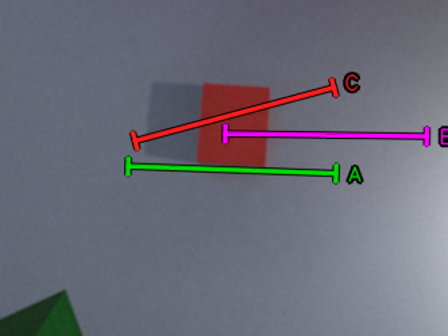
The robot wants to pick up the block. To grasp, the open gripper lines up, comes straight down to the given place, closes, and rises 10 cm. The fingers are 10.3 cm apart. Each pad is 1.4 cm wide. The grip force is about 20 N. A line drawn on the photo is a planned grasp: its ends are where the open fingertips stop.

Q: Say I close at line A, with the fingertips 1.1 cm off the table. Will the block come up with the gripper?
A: Yes
